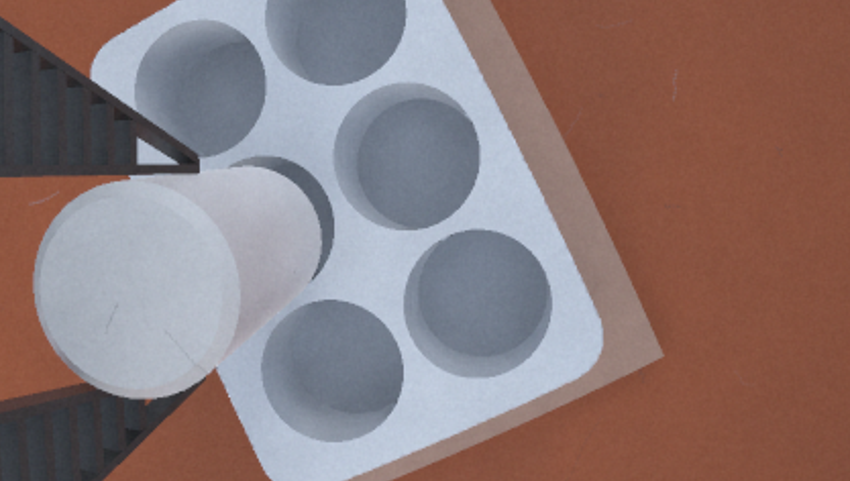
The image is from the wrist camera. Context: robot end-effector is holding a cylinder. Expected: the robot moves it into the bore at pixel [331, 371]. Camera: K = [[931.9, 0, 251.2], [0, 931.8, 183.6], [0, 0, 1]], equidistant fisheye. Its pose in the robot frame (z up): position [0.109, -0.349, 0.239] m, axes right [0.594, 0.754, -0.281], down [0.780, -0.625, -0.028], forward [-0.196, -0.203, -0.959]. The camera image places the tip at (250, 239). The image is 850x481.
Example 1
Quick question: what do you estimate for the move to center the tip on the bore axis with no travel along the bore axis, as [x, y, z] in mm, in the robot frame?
[32.6, -5.3, 0.0]

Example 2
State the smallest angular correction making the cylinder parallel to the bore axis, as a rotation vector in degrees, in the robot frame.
[0, -5, 0]

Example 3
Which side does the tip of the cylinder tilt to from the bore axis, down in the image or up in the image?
up

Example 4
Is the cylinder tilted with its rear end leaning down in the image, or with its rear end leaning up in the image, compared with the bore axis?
down

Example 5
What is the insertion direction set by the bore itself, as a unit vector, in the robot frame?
[0.00, 0.00, -1.00]

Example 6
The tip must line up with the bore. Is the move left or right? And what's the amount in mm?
right, 16.0 mm

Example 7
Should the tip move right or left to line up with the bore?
right

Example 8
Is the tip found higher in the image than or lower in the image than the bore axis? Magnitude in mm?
higher, 28.8 mm

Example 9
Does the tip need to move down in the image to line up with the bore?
yes

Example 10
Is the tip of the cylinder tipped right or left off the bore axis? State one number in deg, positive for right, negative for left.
-3
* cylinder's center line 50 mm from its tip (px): (177, 272)
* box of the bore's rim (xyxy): [261, 299, 403, 442]
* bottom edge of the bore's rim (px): (330, 442)
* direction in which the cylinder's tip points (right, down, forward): [0.23, -0.05, 0.97]
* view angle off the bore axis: 15°
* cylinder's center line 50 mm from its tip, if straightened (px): (162, 248)
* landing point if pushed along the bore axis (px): (260, 238)
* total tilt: 5°
